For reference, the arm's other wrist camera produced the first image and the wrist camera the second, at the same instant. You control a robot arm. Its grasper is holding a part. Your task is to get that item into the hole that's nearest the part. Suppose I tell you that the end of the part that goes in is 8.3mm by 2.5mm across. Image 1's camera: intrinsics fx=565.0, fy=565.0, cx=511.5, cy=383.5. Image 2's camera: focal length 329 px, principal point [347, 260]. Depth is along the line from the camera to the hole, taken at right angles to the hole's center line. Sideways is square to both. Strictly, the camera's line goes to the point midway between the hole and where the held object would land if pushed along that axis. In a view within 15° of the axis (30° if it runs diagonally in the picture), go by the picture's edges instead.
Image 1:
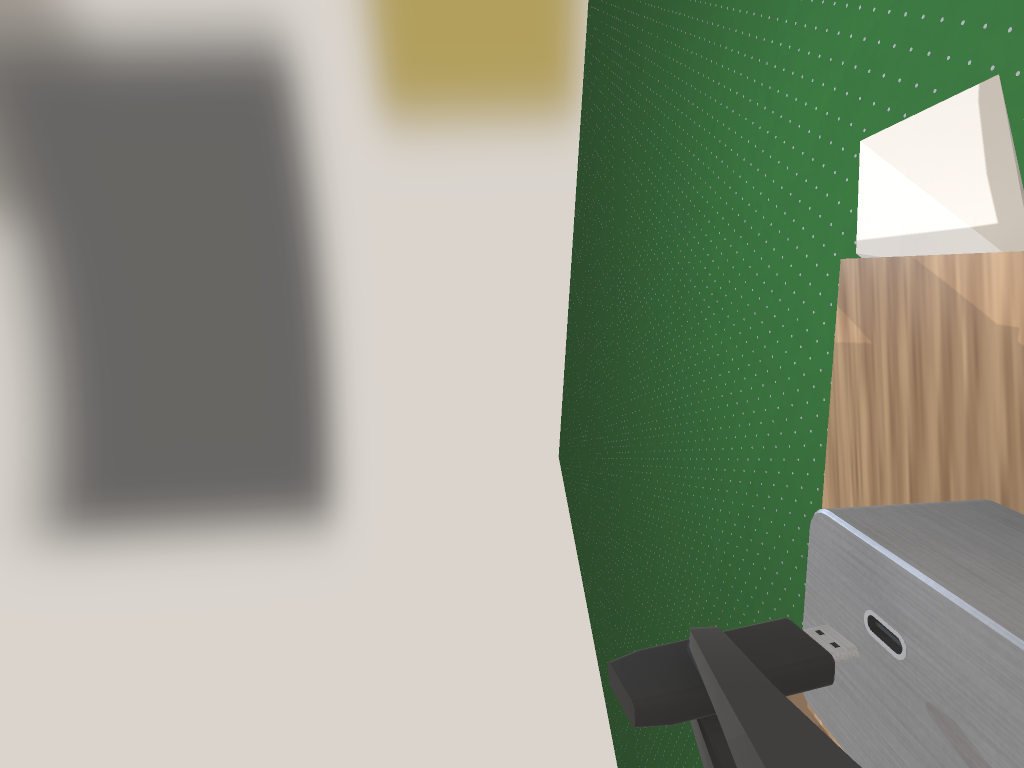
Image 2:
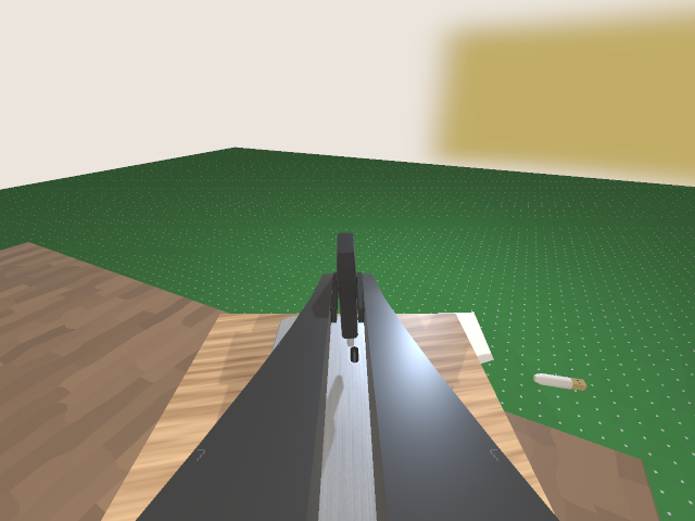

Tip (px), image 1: [842, 641]
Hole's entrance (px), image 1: [884, 634]
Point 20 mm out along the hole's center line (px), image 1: [775, 641]
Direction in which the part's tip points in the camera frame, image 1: [0.97, -0.12, 0.19]
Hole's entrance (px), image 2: [354, 354]
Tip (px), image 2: [350, 338]
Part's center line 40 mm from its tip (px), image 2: [345, 250]
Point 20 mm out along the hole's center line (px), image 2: [355, 311]
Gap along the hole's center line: 6.9 mm
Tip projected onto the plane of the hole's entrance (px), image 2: [350, 352]
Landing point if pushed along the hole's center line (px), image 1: [879, 638]

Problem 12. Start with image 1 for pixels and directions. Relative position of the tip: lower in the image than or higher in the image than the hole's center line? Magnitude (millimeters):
Lower, 0.7 mm

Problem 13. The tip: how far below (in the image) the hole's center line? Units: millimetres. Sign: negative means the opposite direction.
+0.7

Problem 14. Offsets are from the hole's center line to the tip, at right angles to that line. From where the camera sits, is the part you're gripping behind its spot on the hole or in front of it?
Behind

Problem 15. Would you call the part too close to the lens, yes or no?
No

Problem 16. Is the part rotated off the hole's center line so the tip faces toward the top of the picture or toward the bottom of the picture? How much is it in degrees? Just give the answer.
Up, 7.2°

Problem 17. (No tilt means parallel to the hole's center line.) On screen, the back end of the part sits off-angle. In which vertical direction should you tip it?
Up

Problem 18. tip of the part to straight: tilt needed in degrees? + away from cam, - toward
-5.5°

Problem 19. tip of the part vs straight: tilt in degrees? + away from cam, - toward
+5.5°

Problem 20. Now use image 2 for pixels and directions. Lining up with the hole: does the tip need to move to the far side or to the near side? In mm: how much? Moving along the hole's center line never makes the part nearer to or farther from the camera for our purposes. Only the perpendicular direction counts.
Near side, 0.9 mm

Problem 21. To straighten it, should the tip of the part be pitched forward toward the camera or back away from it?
The tip should be pitched forward toward the camera.
